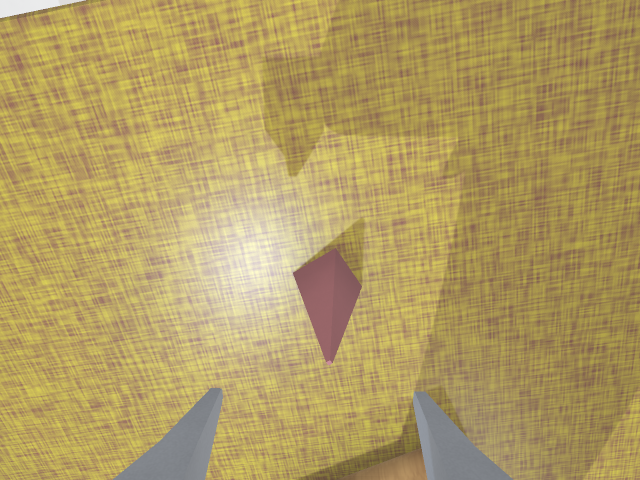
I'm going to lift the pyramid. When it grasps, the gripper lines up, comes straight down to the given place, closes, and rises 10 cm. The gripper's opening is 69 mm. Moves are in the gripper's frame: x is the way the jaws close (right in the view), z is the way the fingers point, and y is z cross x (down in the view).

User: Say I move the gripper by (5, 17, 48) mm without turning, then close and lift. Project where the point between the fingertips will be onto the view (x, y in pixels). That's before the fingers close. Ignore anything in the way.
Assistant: (328, 351)

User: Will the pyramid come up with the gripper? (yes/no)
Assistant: no
